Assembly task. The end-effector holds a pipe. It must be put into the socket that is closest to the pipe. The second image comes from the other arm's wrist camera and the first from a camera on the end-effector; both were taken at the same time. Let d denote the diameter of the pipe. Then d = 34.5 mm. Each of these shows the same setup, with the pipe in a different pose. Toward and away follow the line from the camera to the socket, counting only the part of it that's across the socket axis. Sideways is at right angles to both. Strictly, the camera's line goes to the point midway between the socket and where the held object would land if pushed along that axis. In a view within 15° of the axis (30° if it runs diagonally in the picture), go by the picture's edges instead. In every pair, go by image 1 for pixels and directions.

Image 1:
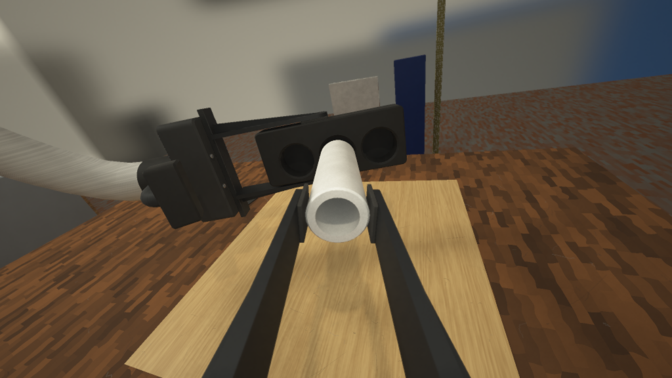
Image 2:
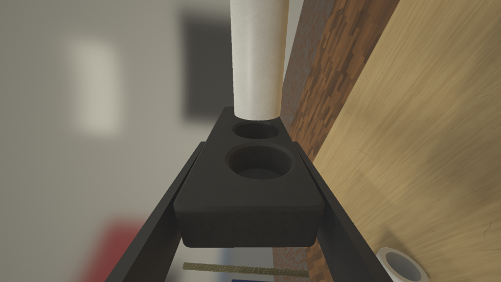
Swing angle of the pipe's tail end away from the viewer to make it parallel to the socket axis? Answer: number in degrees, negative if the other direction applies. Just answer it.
0

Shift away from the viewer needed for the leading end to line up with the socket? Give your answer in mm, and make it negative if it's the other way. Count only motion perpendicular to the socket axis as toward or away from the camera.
0

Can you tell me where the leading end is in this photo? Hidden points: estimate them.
[337, 157]

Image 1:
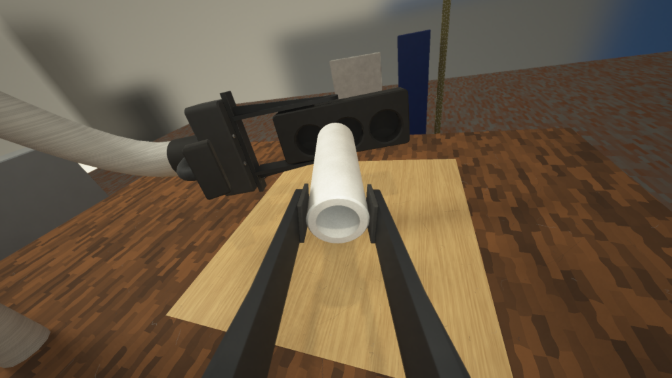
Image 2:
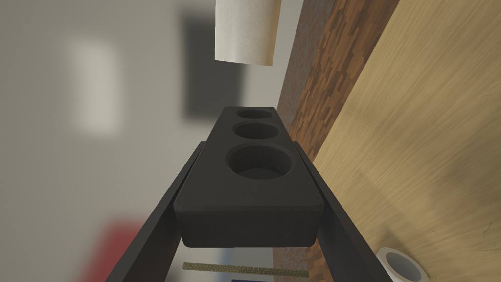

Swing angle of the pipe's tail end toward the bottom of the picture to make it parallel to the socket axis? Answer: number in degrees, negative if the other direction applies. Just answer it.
-6

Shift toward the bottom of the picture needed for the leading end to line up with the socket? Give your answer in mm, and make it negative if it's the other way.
7

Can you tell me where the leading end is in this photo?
[335, 140]

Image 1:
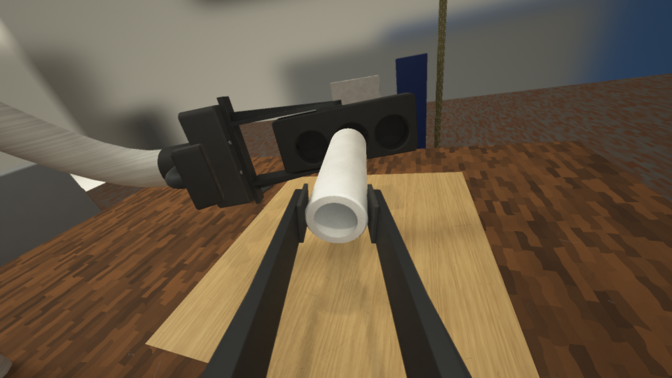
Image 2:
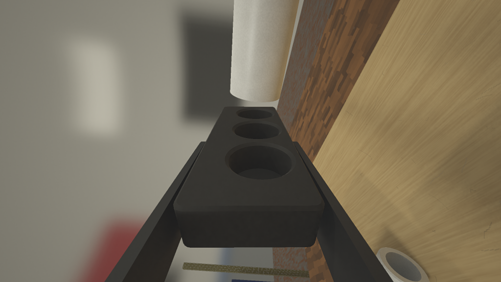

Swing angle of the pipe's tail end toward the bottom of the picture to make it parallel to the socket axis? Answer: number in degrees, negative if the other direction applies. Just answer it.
-7

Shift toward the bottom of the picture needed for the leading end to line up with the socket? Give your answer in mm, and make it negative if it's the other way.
1

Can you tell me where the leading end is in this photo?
[348, 146]

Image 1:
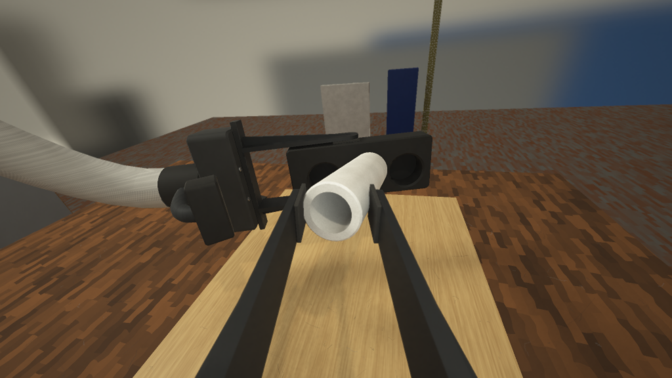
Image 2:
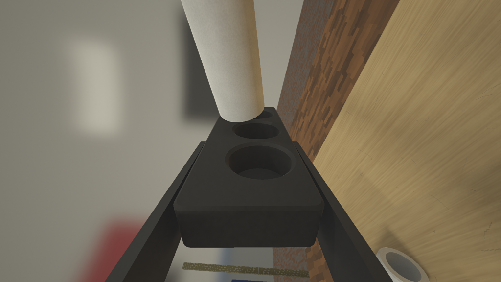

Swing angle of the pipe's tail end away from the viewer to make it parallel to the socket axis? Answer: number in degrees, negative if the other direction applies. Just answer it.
16

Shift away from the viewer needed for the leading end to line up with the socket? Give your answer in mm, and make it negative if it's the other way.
10

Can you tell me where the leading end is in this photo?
[369, 169]

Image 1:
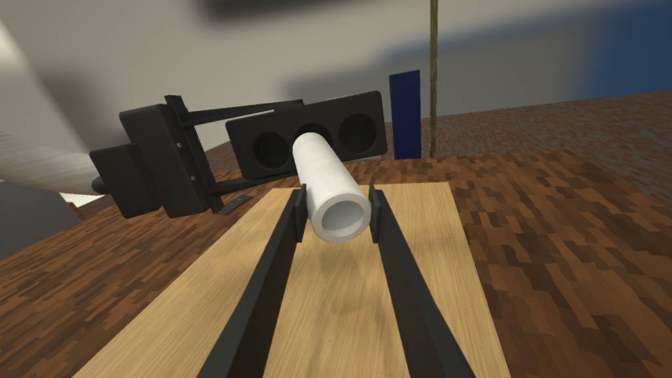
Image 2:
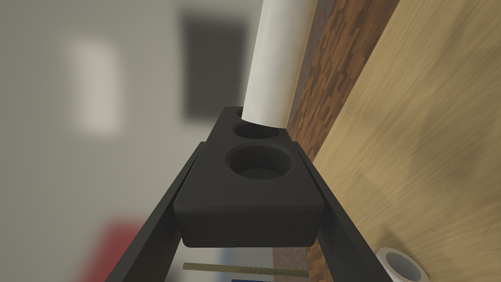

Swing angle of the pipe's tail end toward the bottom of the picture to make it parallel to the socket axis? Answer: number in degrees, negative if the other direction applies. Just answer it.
-9

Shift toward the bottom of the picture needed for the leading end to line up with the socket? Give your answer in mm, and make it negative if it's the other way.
-6

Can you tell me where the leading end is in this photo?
[310, 150]

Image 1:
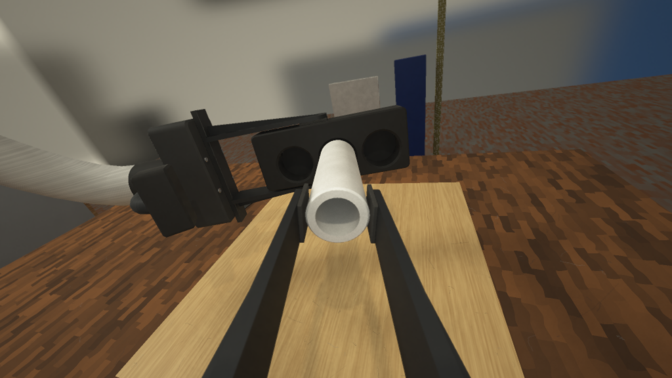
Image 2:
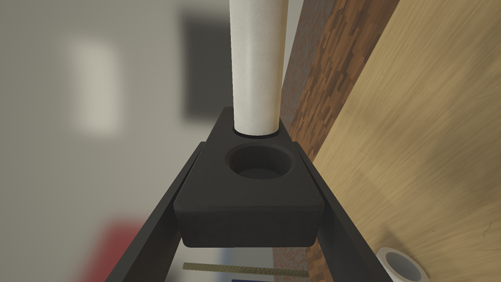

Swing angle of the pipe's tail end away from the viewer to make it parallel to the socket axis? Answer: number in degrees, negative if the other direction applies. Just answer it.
0

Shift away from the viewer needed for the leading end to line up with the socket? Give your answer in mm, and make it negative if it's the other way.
0

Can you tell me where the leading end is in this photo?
[337, 157]
